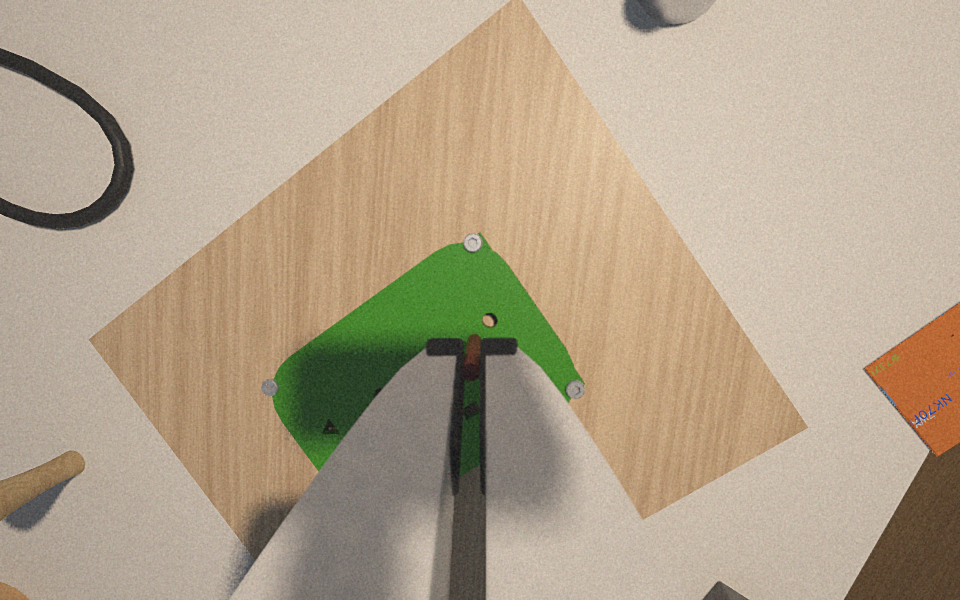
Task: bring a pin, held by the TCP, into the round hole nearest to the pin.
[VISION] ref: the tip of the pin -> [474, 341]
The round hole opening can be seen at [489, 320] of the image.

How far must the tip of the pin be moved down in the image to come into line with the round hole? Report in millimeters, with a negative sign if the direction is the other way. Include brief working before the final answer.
Tip at [474, 341], round hole at [489, 320]
Gap along the axis ≈ 26.8 mm
Pushed straight in, it lands at [483, 325]
Its miss has a component of 4.4 px down in the image
Scale that way ≈ 2.68 px/mm
Offset = 4.4 / 2.68 = 1.6 mm
Answer: -1.6

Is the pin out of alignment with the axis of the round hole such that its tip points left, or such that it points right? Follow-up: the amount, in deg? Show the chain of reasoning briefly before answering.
Tip at [474, 341]
30 mm back along its center line: [471, 367]
If it were straight, that would be at [460, 367]
The difference has a component of 10.8 px right
At about 3.93 px/mm, that's 10.8 / 3.93 = 2.7 mm
Its tail end leans asin(2.7 / 30) = 5° that way, so its tip points left
Answer: 5° left

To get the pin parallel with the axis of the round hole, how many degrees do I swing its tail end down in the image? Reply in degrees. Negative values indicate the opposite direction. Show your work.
Tip at [474, 341]
30 mm back along its center line: [471, 367]
If it were straight, that would be at [460, 367]
The difference has a component of 0.2 px up in the image
At about 3.85 px/mm, that's 0.2 / 3.85 = 0.1 mm
Its tail end leans asin(0.1 / 30) = 0° that way
Answer: 0

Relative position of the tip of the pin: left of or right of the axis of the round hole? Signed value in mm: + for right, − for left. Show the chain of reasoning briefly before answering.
Tip at [474, 341], round hole at [489, 320]
Gap along the axis ≈ 26.8 mm
Pushed straight in, it lands at [483, 325]
Its miss has a component of 6.5 px left
Scale that way ≈ 2.71 px/mm
Offset = 6.5 / 2.71 = 2.4 mm
Answer: -2.4
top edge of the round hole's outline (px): [489, 313]
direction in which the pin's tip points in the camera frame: [0.01, -0.13, 0.99]
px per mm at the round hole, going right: 2.7
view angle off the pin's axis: 13°
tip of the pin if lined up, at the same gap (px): [482, 336]
